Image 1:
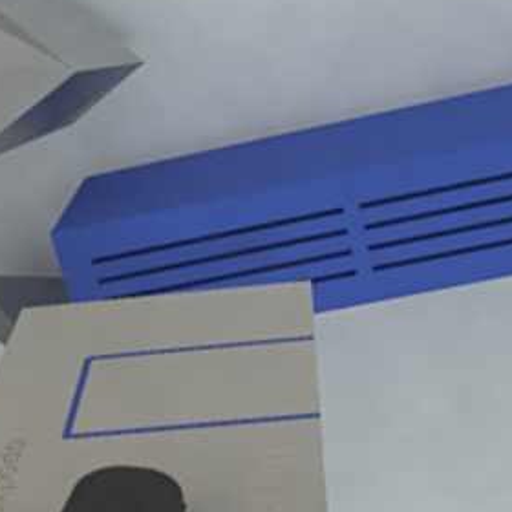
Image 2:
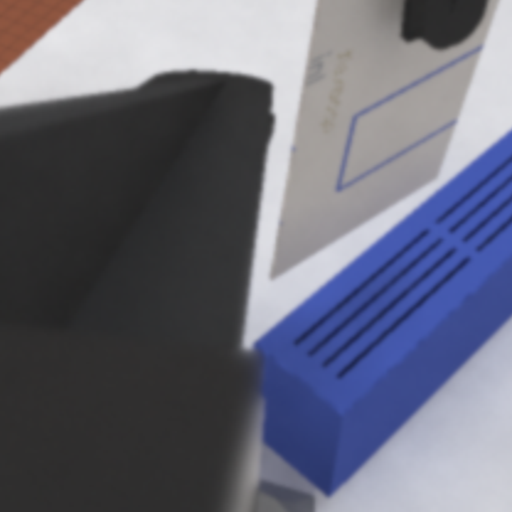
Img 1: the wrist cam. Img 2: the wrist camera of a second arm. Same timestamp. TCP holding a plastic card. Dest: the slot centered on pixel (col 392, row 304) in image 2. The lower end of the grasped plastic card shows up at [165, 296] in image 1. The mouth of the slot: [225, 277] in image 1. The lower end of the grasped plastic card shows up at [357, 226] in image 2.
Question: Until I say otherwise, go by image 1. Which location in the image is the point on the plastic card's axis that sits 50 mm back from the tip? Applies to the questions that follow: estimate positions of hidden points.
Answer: [134, 460]

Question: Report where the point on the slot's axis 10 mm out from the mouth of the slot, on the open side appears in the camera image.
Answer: [222, 295]

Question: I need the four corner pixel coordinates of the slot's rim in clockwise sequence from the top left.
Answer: [106, 298], [347, 249], [348, 255], [107, 304]

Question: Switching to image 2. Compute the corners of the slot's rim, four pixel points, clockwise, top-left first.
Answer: [323, 362], [451, 248], [455, 251], [327, 366]

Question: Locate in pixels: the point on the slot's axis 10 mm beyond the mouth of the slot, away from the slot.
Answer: [398, 279]

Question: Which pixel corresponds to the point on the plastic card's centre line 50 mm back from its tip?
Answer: [400, 68]

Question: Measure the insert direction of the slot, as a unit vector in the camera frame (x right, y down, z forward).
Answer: [-0.06, 0.65, 0.76]

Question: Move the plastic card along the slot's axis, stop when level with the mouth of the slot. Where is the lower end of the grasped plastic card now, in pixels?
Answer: [346, 299]

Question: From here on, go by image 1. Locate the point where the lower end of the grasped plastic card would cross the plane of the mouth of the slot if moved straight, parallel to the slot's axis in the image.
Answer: [180, 243]

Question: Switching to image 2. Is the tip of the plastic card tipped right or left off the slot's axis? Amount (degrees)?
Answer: Left, 4°

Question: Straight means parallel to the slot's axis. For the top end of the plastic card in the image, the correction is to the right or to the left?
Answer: left

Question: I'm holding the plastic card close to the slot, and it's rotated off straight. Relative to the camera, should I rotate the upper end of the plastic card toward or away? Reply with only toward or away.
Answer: away

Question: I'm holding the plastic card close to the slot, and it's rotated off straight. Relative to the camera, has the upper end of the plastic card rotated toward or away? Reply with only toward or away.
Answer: toward

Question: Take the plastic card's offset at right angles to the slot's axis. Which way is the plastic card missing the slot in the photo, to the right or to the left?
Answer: It's missing it to the left.

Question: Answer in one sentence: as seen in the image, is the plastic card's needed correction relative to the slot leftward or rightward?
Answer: Its needed correction is rightward.

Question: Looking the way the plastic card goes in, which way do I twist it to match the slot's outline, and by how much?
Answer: Counterclockwise, 6°

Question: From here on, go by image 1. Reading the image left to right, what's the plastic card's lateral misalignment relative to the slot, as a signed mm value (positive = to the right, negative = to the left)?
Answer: -11 mm

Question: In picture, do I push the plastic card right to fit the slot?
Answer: Yes
